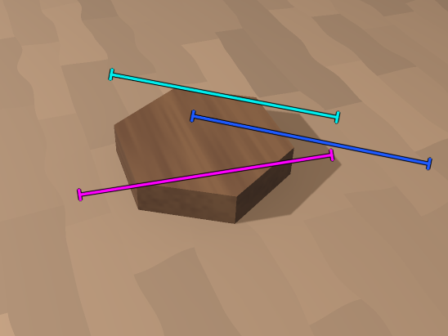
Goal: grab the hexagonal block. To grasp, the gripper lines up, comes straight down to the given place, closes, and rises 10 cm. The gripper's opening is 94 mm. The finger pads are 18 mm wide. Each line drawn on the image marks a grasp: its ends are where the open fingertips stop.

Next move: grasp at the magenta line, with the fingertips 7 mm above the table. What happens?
It's held firmly, and lifts cleanly.
